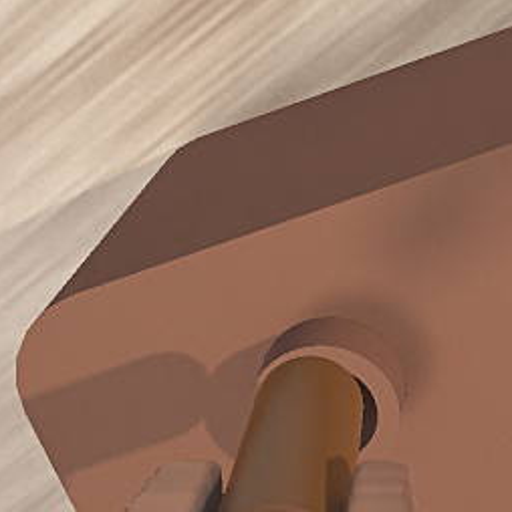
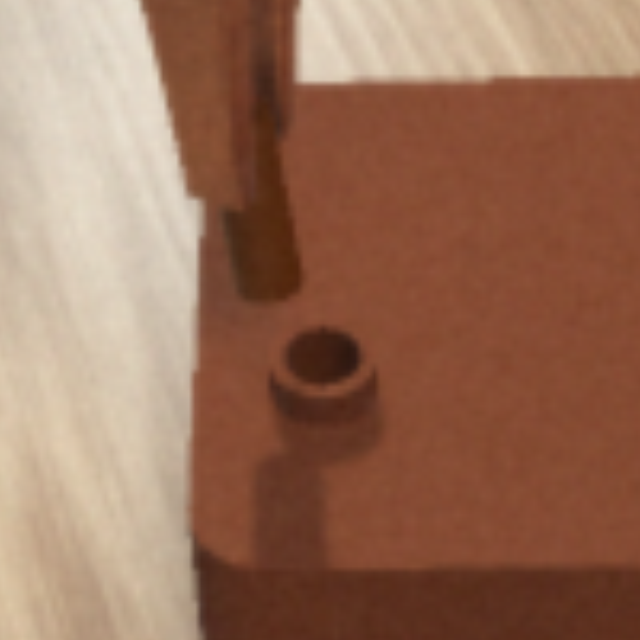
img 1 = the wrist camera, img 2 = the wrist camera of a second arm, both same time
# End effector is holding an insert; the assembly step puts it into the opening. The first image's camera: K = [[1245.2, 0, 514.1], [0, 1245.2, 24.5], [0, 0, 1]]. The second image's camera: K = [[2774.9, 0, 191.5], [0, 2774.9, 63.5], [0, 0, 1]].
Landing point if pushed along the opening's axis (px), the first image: (329, 344)
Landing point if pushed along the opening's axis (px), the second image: (273, 338)
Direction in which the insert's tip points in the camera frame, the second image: [0.17, 0.82, 0.55]
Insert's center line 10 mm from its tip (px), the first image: (293, 481)
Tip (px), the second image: (269, 282)
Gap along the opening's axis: 8 mm
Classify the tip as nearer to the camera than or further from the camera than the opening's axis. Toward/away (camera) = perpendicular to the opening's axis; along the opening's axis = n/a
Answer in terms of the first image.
Nearer
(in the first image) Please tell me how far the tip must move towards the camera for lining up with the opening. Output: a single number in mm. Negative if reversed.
-5
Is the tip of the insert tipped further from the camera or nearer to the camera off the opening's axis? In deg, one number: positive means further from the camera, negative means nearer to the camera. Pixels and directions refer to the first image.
10.2
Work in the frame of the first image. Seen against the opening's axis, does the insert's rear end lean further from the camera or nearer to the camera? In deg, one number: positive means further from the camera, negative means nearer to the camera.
-10.2
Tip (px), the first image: (309, 408)
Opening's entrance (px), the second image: (322, 356)
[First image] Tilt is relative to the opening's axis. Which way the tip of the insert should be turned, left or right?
It should be turned to the right.
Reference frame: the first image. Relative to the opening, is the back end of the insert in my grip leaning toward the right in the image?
Yes
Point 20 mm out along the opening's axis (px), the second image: (315, 209)
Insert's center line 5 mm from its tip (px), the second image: (261, 240)
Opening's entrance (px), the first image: (324, 414)
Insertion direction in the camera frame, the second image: [0.06, 0.74, 0.67]
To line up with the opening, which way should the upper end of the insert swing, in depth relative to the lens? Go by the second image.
Toward the lens
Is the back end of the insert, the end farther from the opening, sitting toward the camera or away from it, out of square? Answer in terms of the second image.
Away from it
